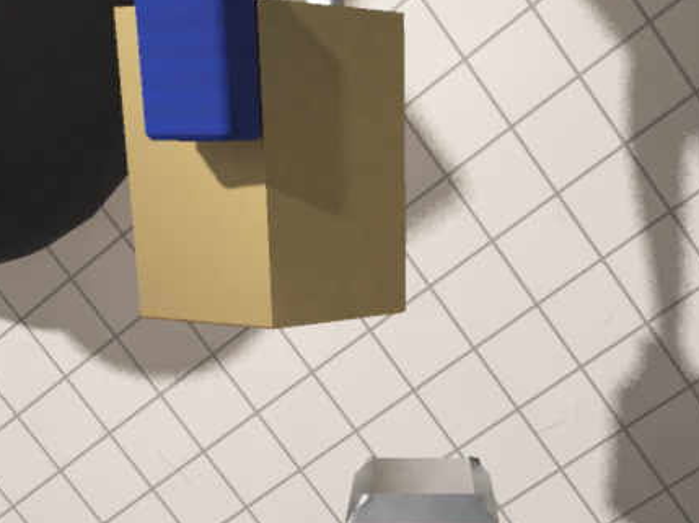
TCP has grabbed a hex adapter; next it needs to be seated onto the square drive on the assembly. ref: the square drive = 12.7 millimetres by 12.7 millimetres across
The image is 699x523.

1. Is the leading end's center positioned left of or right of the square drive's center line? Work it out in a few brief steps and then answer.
Leading end at (278, 303), square drive at (422, 474)
Gap along the axis ≈ 10.5 mm
Pushed straight on, it lands at (282, 393)
Its miss has a component of 134.9 px left
Scale that way ≈ 9.9 px/mm
Offset = 134.9 / 9.9 = 13.6 mm
=> Left
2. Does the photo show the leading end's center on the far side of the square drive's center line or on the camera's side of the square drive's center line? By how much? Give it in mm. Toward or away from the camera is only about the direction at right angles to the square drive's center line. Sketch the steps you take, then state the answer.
Leading end at (278, 303), square drive at (422, 474)
Gap along the axis ≈ 10.5 mm
Pushed straight on, it lands at (282, 393)
Its miss has a component of 83.3 px away from the camera
Scale that way ≈ 3.05 px/mm
Offset = 83.3 / 3.05 = 27.3 mm
=> 27.3 mm to the far side
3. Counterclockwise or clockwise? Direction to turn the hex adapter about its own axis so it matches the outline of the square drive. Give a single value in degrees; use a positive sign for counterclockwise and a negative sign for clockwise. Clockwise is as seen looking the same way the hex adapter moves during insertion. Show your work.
Across its leading end, its midline runs from (153, 305) to (399, 301)
Matched to the square drive, that would run from (157, 303) to (399, 303)
So it's rolled about 7° counterclockwise
=> -7
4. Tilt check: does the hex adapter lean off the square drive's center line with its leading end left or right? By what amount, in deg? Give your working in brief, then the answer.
Leading end at (278, 303)
20 mm back along its center line: (270, 115)
If it were straight, that would be at (269, 115)
The difference has a component of 0.2 px right
At about 9.56 px/mm, that's 0.2 / 9.56 = 0.0 mm
Its back end leans asin(0.0 / 20) = 0° that way
=> 0°
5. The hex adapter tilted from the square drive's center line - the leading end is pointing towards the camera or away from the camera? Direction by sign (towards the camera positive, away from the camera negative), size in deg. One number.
1
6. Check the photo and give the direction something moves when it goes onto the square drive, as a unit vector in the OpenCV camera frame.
[0.00, 0.96, 0.28]
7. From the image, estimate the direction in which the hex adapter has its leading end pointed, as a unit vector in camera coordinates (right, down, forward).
[0.00, 0.96, 0.27]
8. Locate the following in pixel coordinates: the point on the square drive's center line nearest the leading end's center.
(422, 357)
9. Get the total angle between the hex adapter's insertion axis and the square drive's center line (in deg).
1
